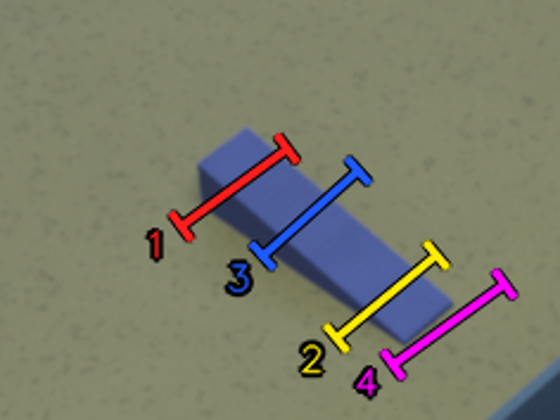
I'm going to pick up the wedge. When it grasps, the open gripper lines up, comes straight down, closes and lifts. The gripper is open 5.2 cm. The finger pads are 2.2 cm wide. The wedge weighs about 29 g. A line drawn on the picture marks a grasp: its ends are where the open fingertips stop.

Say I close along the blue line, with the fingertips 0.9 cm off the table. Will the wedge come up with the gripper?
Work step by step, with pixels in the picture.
Open fingertips: (262, 255) and (358, 170)
Way in: clear.
The fingers overlap it by 0.9 cm from their tips.
Width at the pads: 2.4 cm
Once gripped, the pads press on it head-on.
Weight: about 29 g
Center of mass: (298, 223), 0.0 cm horizontally from the middle of where it's gripped
The pads can hold that.
Answer: Yes.
